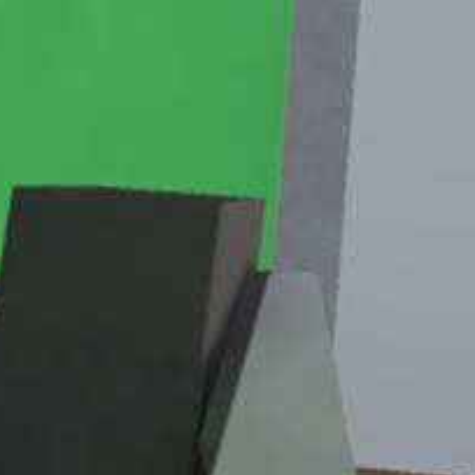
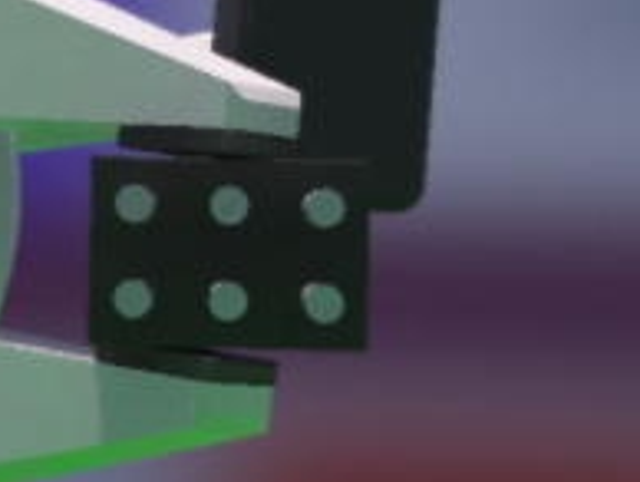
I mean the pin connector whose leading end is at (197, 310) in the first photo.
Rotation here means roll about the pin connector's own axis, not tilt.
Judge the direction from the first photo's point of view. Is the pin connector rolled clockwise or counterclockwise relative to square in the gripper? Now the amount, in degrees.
5° clockwise

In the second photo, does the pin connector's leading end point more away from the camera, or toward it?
Toward

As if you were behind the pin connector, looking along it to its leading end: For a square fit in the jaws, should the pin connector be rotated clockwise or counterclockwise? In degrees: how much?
5° counterclockwise

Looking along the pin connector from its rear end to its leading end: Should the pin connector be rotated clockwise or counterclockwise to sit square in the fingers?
Counterclockwise

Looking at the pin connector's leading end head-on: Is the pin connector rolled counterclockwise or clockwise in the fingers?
Counterclockwise
